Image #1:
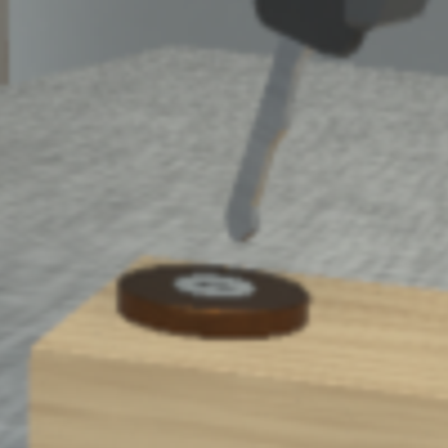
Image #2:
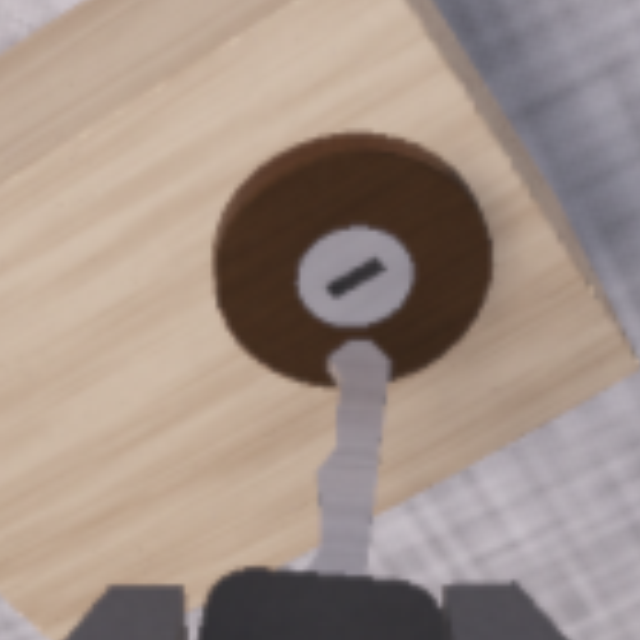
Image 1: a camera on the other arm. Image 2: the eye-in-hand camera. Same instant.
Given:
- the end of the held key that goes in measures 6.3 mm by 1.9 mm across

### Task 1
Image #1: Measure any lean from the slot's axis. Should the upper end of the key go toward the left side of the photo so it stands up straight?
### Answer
Yes

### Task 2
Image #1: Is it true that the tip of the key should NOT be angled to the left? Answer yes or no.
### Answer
yes

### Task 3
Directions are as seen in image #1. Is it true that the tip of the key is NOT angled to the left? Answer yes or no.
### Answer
no

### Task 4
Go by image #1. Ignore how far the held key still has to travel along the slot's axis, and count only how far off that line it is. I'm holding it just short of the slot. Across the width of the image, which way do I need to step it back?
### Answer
To the left.

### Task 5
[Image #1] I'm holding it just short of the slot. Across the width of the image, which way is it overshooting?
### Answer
To the right.

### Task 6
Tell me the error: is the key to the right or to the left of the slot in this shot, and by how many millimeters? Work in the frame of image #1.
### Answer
To the right, 3.0 millimeters

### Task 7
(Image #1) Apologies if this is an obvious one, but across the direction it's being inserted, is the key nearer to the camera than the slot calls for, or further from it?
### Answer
further

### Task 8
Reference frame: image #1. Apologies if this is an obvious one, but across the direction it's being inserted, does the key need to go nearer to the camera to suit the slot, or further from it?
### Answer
nearer

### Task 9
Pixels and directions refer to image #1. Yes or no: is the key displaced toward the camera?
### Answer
No

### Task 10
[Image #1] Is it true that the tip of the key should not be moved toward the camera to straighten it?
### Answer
No

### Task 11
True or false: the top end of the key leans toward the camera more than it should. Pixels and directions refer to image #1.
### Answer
True

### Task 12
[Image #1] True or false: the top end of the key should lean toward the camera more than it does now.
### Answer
False
